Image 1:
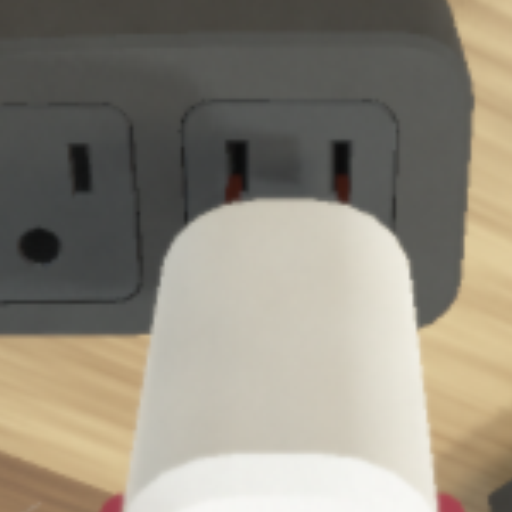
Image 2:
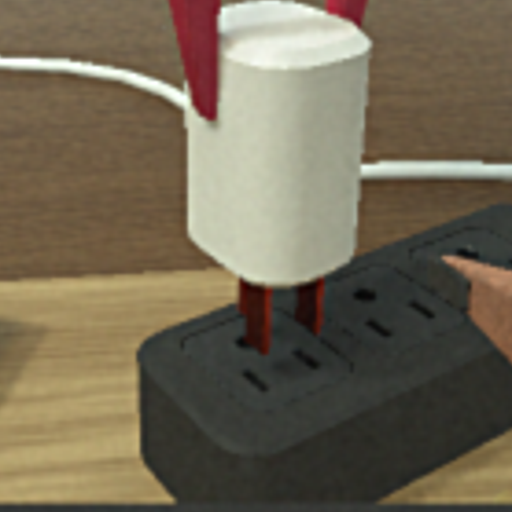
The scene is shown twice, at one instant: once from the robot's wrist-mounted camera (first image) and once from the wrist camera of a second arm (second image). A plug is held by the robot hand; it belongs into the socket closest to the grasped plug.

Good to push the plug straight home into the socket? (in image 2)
Yes. It's lined up and straight, so guide it straight in.
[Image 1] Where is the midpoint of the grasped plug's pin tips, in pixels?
[288, 234]
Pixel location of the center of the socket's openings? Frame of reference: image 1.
[289, 204]
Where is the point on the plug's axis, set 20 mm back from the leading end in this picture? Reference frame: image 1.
[286, 326]
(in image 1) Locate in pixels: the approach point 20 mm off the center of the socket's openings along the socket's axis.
[288, 287]
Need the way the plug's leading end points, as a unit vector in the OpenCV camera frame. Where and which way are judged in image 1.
[0.00, -0.62, 0.78]
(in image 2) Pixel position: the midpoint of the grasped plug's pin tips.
[266, 325]
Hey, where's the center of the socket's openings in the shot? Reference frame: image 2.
[265, 355]
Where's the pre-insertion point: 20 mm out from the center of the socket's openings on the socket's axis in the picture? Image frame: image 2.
[268, 273]
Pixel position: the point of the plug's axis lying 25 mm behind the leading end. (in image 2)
[270, 217]
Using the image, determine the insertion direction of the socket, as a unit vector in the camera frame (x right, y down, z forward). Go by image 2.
[0.02, 0.90, 0.44]
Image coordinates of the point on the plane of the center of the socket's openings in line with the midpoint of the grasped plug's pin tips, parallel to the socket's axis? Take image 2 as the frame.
[265, 355]
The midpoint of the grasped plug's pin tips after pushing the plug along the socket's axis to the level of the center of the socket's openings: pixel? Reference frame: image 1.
[289, 205]
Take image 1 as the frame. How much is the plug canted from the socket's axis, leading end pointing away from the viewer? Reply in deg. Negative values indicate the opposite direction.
0
